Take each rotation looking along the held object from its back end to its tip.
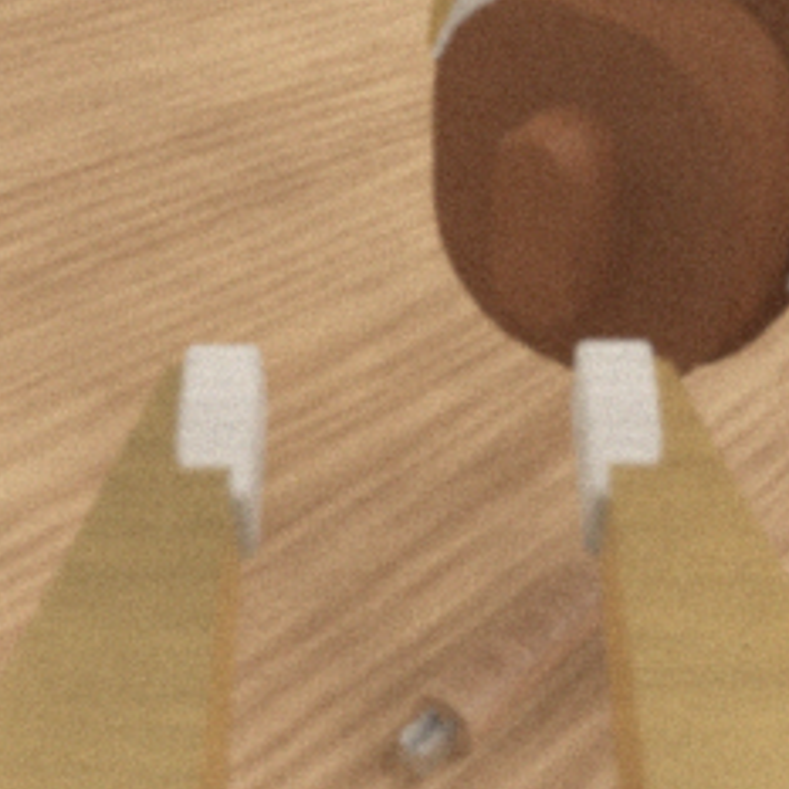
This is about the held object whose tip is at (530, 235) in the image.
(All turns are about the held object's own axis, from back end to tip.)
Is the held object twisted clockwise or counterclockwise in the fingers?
clockwise
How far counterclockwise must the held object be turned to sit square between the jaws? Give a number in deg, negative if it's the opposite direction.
14
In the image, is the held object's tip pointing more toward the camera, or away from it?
toward
